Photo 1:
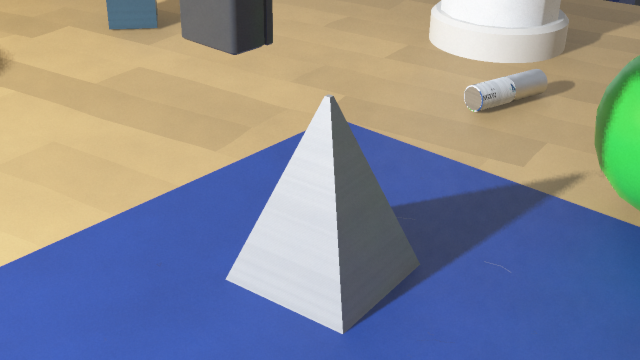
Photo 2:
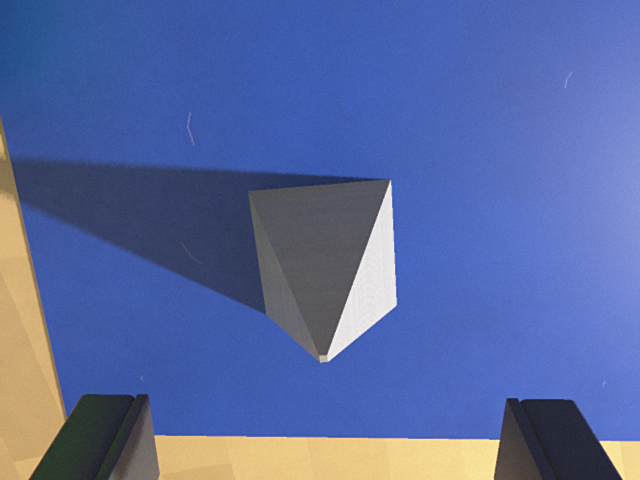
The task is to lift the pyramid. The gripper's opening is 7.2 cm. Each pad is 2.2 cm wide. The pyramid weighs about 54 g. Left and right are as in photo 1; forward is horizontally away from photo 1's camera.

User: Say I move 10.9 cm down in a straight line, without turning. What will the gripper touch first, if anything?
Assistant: The pyramid
